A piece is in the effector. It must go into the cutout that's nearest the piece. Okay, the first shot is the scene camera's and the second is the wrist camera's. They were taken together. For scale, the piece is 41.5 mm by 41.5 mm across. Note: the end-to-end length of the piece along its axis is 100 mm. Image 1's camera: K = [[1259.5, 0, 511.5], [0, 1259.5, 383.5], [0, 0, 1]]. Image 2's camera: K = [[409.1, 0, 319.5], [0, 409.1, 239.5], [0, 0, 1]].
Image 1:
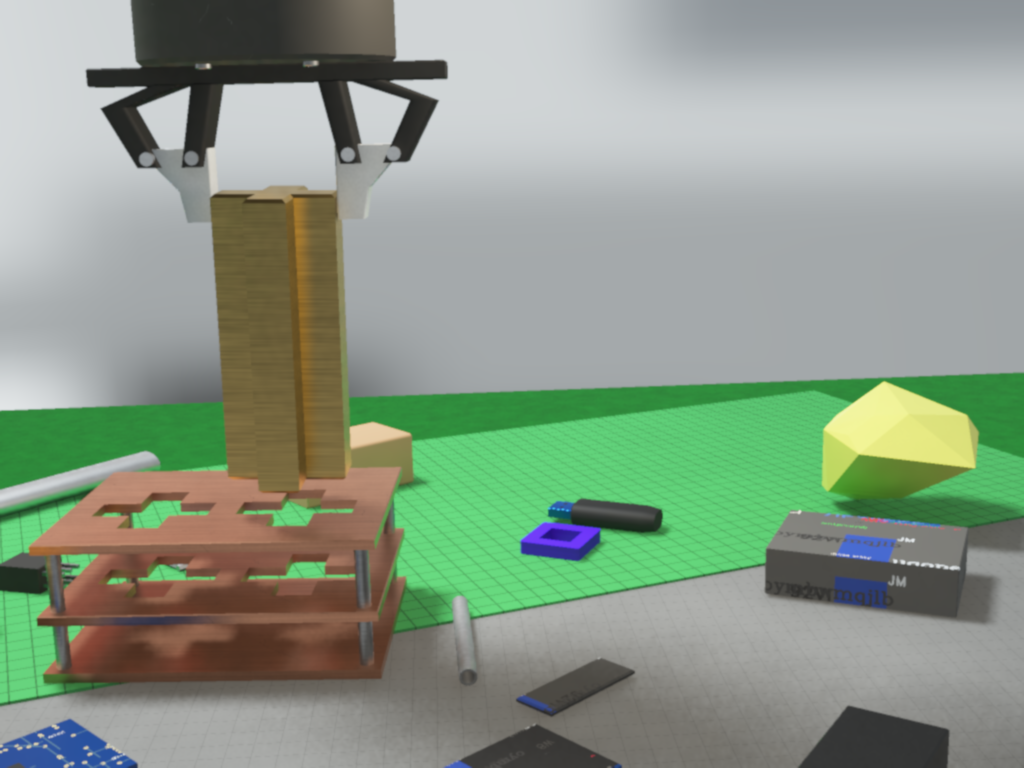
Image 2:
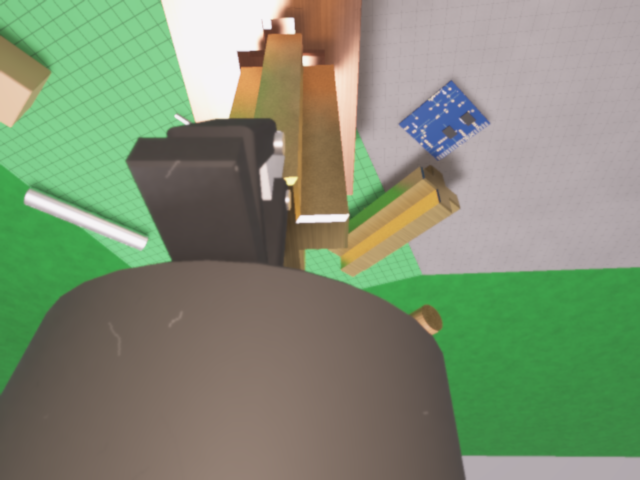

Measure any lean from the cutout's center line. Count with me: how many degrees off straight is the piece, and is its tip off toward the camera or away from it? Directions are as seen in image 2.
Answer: 2 degrees, away from the camera.
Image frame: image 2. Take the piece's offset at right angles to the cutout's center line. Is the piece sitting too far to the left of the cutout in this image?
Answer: No
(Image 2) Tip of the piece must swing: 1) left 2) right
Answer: 2
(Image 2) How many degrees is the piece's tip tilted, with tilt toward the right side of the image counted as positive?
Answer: -3°
